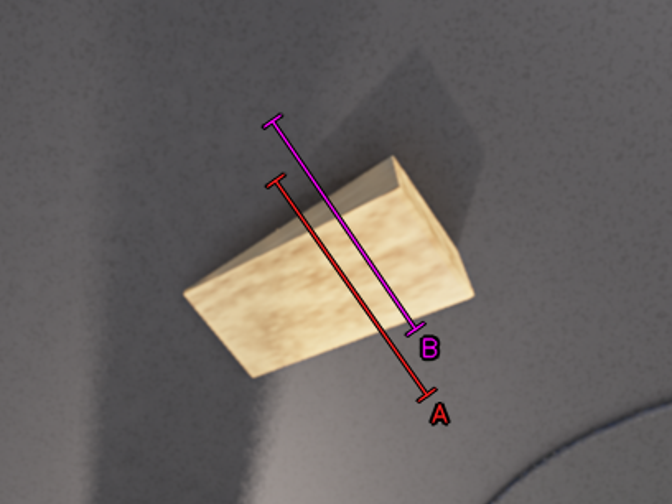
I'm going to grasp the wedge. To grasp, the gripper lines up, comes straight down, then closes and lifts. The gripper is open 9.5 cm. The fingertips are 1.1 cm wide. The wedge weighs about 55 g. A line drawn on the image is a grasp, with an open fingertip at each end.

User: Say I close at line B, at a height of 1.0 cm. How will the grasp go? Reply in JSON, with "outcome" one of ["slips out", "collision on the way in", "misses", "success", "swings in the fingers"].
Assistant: {"outcome": "success"}
